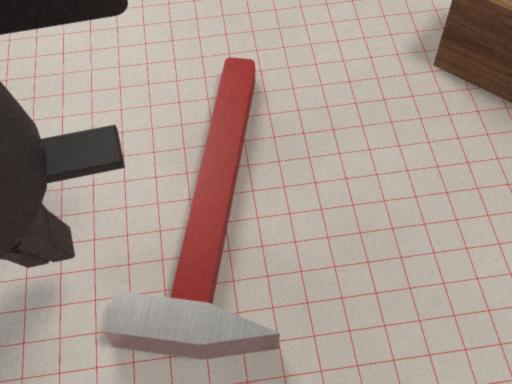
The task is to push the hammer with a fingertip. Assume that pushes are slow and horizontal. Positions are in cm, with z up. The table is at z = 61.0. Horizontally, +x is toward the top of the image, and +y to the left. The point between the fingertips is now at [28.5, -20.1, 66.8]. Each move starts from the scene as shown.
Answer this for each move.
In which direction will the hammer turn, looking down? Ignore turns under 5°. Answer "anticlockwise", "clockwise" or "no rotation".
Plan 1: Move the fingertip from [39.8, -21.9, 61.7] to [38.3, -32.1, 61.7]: clockwise
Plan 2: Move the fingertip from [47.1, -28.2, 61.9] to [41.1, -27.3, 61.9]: no rotation
